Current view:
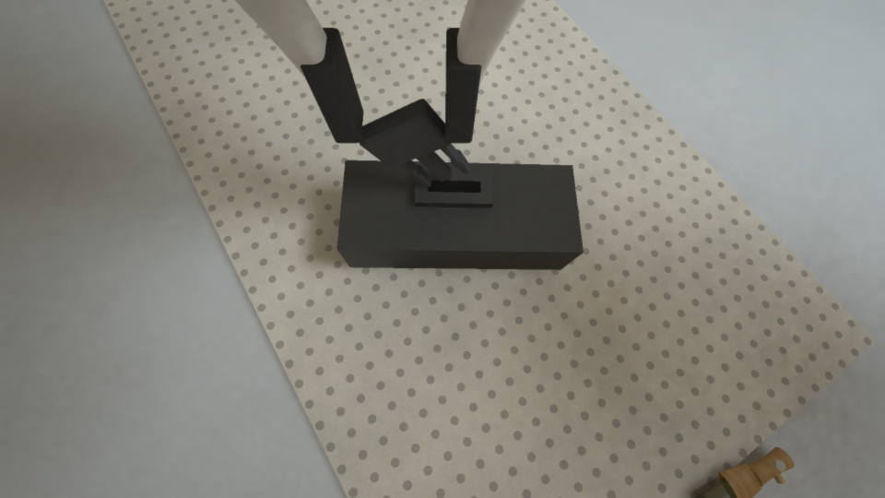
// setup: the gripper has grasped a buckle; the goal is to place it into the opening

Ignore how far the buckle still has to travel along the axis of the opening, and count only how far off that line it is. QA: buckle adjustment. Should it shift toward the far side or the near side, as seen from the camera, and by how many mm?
Near side, 1.5 mm
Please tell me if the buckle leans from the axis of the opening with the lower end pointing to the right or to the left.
right
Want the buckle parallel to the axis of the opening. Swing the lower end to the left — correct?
yes
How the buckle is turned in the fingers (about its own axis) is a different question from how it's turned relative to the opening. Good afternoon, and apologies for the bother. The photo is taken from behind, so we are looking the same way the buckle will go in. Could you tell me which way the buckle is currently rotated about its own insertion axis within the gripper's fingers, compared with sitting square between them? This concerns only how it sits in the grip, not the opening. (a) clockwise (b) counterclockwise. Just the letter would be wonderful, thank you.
b
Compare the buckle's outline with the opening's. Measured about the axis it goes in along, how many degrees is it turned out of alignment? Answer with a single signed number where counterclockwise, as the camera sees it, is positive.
+4 degrees
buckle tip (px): [447, 175]
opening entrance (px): [454, 186]
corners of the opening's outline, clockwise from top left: [427, 180], [480, 181], [481, 192], [427, 191]
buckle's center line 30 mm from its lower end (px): [400, 131]
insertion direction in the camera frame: [-0.04, 0.32, 0.95]
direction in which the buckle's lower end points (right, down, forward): [0.49, 0.28, 0.83]
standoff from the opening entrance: 5.0 mm
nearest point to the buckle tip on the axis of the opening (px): [455, 180]
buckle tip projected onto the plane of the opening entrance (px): [446, 181]
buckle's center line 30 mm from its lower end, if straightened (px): [452, 124]
